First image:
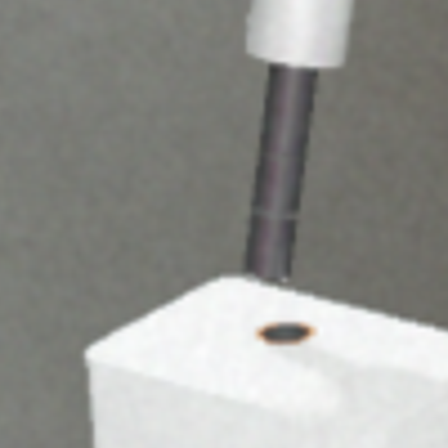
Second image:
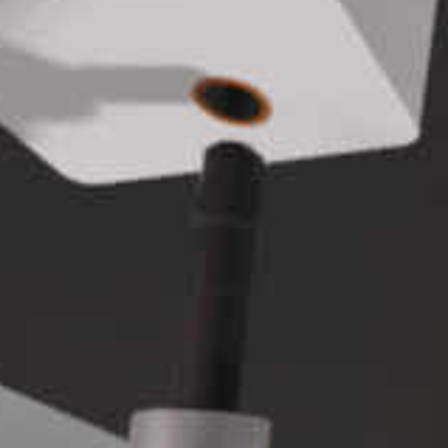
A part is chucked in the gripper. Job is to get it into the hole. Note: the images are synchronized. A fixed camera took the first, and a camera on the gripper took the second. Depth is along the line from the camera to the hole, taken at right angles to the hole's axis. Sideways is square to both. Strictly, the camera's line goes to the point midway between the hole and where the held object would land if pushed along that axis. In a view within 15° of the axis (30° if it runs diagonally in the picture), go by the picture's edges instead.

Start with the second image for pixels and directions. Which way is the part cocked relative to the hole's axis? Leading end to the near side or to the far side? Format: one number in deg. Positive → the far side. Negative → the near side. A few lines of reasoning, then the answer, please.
If it were straight, the part would be seen about 56° from end-on
It's seen about 68° from end-on
Its tail end leans 68 - 56 = 12° to the far side, so its leading end points to the near side
Final answer: -12
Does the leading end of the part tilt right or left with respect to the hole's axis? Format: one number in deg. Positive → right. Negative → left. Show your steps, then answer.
Leading end at (235,148)
30 mm back along its center line: (203,419)
If it were straight, that would be at (173,401)
The difference has a component of 35.0 px right
At about 10.92 px/mm, that's 35.0 / 10.92 = 3.2 mm
Its tail end leans asin(3.2 / 30) = 6° that way, so its leading end points left
Final answer: -6
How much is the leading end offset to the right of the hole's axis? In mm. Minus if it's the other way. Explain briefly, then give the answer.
Leading end at (235,148), hole at (232,102)
Gap along the axis ≈ 7.4 mm
Pushed straight in, it lands at (247,95)
Its miss has a component of 13.0 px right
Scale that way ≈ 9.55 px/mm
Offset = 13.0 / 9.55 = 1.4 mm
Final answer: 1.4
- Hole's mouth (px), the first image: (285,332)
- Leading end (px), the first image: (265,279)
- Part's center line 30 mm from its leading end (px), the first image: (295,55)
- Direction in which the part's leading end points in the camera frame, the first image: [-0.12, 0.93, 0.35]
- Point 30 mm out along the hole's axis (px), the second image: (173,336)
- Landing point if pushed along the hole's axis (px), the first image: (268,330)
